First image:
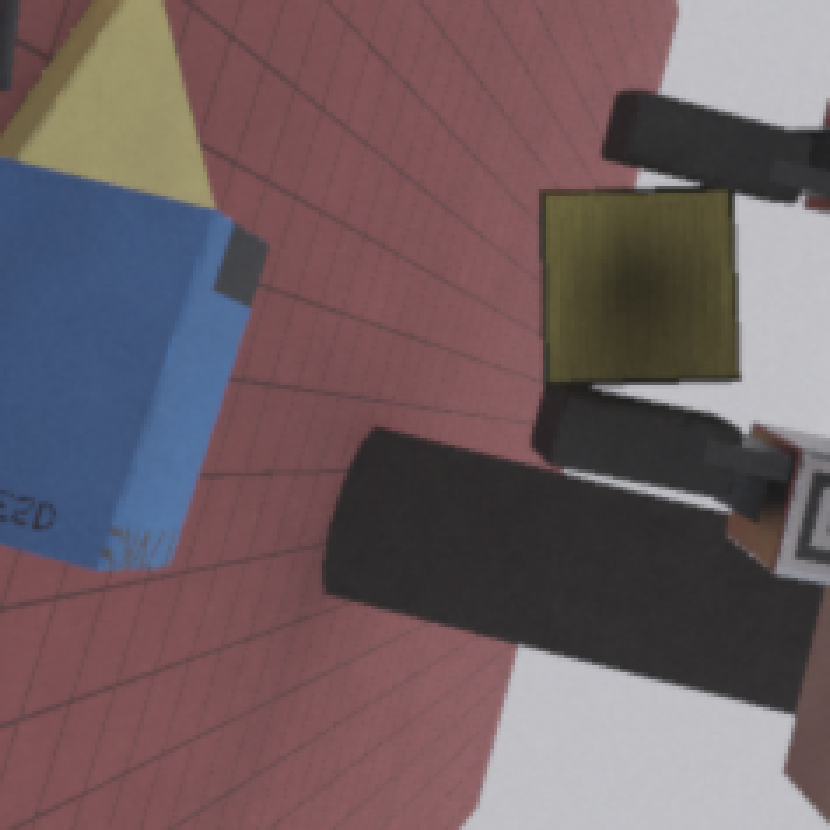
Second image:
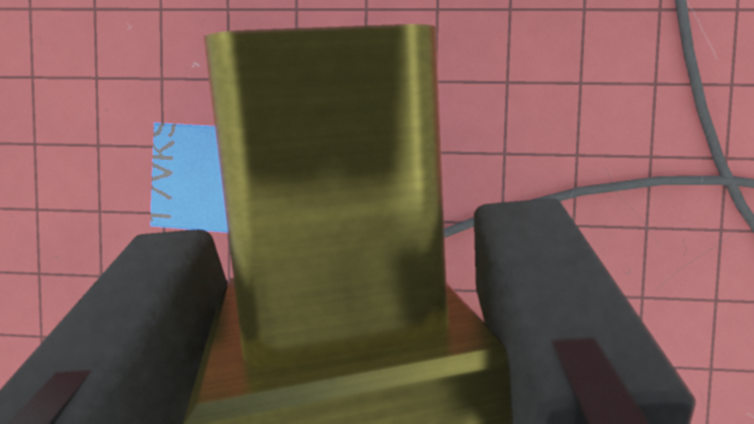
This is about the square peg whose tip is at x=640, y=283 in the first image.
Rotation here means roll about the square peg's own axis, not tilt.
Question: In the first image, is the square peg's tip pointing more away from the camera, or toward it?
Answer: toward
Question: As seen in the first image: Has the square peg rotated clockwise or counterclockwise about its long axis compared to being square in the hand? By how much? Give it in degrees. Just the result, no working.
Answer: counterclockwise, 15 degrees
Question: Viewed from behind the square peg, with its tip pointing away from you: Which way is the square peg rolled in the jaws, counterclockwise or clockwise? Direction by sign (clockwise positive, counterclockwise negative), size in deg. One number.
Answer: 15
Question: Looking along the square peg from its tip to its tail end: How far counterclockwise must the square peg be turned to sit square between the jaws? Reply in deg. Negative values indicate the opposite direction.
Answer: -15
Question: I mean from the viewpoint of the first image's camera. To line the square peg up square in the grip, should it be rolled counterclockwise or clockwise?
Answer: clockwise
